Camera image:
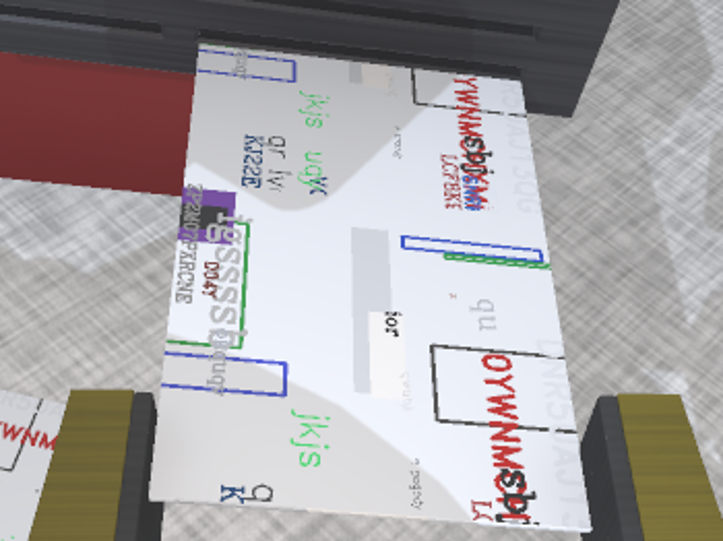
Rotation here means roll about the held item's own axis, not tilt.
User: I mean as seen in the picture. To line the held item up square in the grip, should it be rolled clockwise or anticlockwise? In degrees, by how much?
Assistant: anticlockwise, 7.5°
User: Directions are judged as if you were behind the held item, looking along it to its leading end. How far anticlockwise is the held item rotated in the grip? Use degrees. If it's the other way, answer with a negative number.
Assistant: -7.5
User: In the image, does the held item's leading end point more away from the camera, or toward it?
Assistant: away
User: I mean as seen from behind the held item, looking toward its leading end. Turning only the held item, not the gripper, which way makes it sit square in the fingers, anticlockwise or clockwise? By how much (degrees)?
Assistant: anticlockwise, 7.5°
